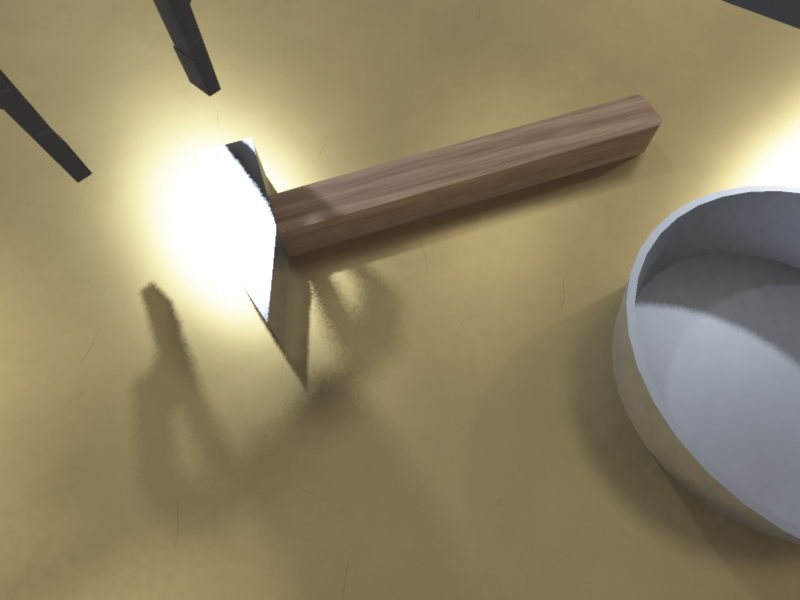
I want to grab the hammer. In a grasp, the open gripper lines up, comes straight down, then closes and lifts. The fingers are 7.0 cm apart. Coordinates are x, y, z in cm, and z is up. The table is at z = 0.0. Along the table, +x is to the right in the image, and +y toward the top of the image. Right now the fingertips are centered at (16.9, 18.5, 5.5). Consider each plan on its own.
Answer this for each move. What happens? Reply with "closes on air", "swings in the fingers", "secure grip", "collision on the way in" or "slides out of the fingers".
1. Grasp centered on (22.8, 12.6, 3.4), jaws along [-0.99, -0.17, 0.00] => closes on air
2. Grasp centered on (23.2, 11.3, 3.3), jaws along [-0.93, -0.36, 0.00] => closes on air
